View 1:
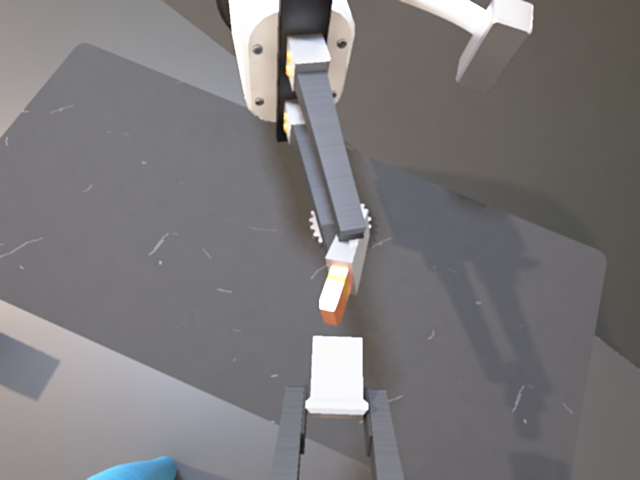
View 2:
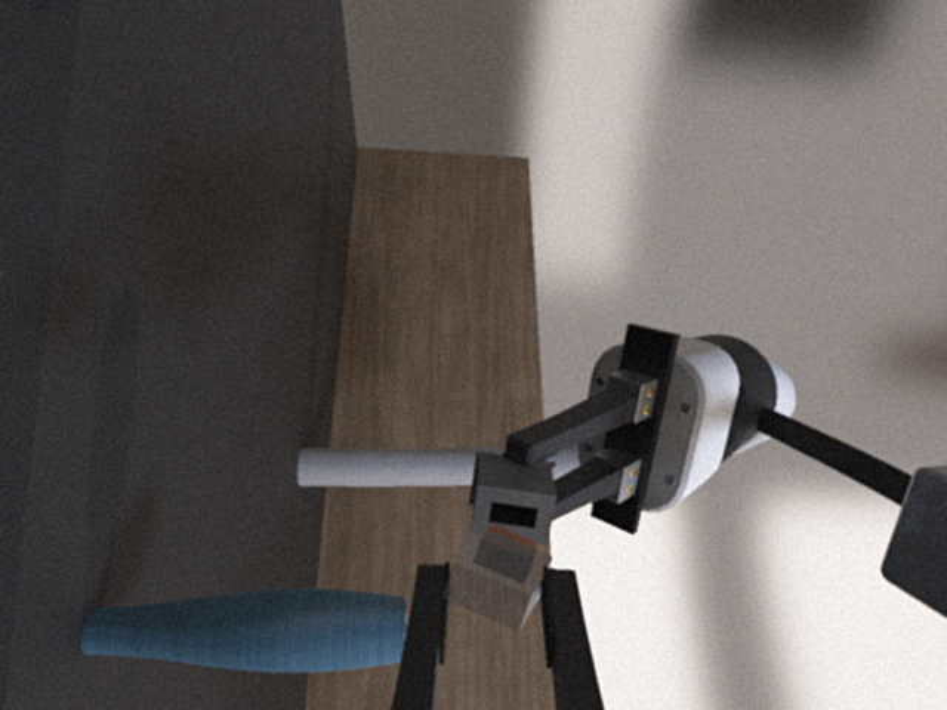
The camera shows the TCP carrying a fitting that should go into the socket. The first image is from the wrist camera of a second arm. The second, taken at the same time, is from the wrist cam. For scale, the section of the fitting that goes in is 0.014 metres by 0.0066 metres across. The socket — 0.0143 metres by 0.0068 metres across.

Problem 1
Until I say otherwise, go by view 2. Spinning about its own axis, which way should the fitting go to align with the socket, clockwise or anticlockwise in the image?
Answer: It should go anticlockwise.

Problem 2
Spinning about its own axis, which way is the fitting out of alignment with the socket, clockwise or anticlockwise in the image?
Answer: It's out clockwise.

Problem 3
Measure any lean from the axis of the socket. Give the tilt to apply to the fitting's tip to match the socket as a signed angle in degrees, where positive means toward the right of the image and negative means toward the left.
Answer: -6.8°

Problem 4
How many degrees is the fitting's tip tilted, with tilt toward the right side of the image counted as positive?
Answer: 6.8°

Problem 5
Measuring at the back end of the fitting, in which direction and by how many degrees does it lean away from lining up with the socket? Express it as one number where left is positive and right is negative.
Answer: +6.8°

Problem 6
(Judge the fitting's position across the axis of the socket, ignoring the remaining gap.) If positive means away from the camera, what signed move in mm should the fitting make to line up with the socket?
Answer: -2.9 mm

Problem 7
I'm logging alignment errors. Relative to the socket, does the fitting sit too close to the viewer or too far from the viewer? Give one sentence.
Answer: It sits too far from the viewer.

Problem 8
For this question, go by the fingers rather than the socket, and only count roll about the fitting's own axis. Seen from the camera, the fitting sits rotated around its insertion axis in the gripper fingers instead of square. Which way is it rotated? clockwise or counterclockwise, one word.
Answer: clockwise

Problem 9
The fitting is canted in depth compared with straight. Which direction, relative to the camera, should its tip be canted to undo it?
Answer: Toward the camera
